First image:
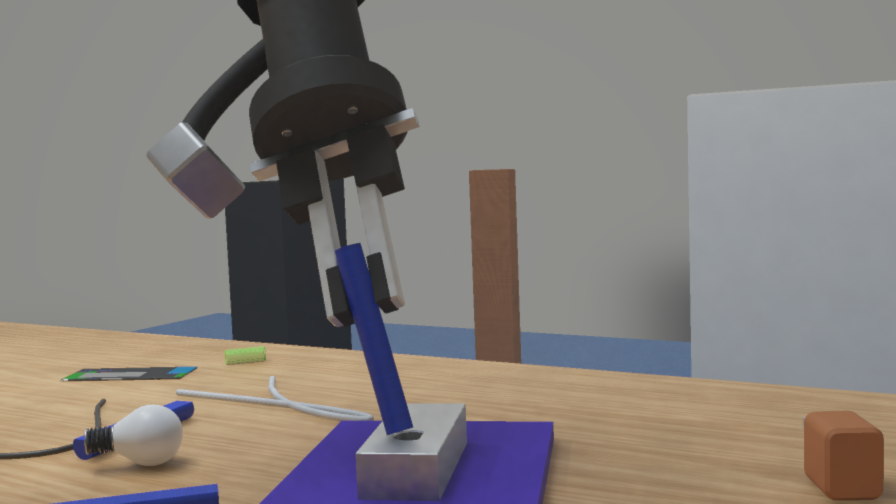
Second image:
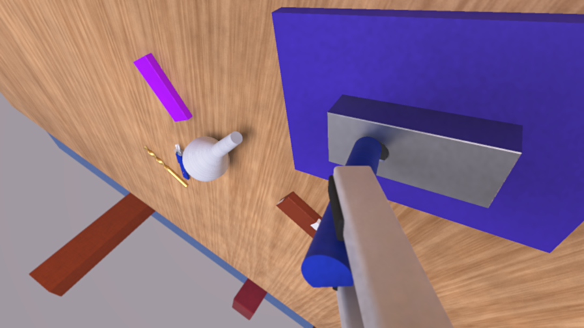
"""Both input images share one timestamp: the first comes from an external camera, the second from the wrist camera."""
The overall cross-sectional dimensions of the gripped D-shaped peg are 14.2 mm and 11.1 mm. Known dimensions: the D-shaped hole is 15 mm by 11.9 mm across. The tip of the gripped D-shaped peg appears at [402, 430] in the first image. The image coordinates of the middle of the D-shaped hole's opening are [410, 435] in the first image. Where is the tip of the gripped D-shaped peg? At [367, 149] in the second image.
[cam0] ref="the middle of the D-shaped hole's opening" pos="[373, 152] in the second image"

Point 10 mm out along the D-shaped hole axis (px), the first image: [409, 413]
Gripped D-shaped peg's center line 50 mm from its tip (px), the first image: [371, 322]
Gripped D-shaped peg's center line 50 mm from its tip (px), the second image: [350, 201]
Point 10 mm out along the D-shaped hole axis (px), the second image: [367, 163]
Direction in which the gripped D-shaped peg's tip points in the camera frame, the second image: [0.36, -0.45, 0.82]
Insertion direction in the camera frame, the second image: [0.51, -0.63, 0.58]
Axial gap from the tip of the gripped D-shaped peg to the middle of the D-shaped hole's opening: 2.8 mm
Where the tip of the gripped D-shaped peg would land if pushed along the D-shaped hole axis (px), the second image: [369, 146]
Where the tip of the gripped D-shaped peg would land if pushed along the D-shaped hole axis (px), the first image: [402, 436]
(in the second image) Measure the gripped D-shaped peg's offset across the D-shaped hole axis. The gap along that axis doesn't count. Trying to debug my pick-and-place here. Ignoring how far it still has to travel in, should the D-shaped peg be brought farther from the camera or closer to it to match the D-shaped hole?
Farther
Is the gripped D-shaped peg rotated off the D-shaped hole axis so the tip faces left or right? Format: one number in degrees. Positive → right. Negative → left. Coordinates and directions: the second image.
-5
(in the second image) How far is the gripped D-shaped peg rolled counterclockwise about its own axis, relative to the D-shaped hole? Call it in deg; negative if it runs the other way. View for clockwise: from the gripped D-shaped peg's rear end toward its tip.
+28
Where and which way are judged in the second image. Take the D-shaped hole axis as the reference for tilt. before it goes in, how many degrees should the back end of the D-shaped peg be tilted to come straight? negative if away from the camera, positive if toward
-19°
